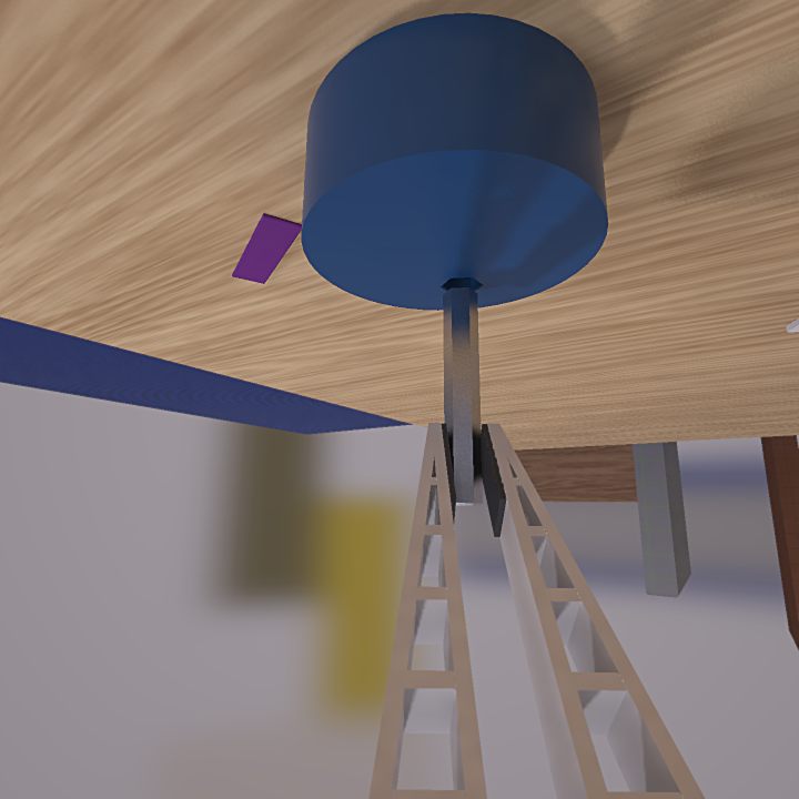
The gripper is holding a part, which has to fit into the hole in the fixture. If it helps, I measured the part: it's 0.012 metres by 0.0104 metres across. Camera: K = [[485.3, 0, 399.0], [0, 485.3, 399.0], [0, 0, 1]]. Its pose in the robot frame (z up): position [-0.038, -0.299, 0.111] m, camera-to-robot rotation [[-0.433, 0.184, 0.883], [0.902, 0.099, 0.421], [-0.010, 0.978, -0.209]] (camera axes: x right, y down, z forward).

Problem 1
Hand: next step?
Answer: It's lined up and straight, so guide it straight in.
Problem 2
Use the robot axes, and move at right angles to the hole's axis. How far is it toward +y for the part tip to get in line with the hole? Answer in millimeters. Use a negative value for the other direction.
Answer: 0.7
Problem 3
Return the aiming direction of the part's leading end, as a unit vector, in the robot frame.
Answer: [0.00, 0.00, -1.00]
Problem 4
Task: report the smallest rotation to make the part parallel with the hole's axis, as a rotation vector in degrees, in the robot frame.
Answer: [0, 0, 0]
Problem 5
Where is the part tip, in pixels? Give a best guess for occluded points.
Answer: [460, 292]
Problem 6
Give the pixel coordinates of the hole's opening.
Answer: [461, 286]
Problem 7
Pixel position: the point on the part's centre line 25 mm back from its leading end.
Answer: [461, 360]
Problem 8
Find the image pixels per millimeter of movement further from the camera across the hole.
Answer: 1.2
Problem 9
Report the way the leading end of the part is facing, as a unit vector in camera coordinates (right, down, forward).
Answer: [0.01, -0.98, 0.21]
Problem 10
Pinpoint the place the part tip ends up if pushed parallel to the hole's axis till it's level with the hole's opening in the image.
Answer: [460, 285]
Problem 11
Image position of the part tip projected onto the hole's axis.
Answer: [461, 292]
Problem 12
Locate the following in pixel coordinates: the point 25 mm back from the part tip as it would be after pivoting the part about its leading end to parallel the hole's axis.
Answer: [461, 360]
